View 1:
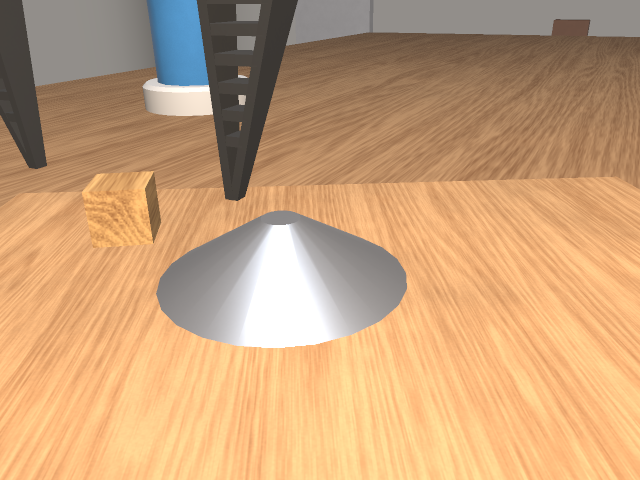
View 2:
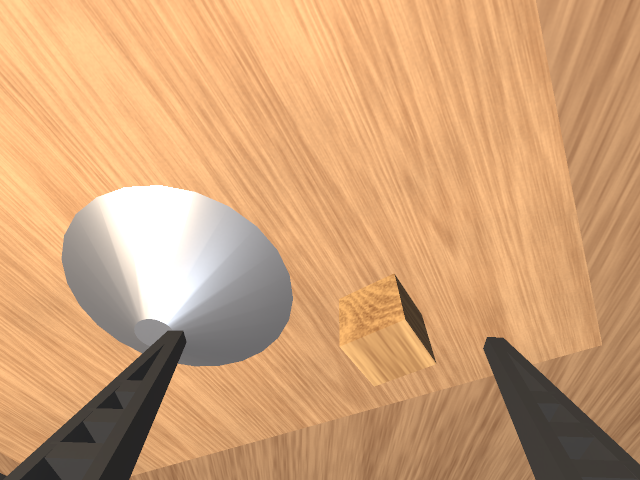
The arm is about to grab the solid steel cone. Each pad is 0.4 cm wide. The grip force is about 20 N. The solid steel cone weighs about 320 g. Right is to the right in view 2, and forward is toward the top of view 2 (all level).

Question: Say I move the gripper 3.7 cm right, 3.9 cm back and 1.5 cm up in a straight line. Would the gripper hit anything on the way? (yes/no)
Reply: no
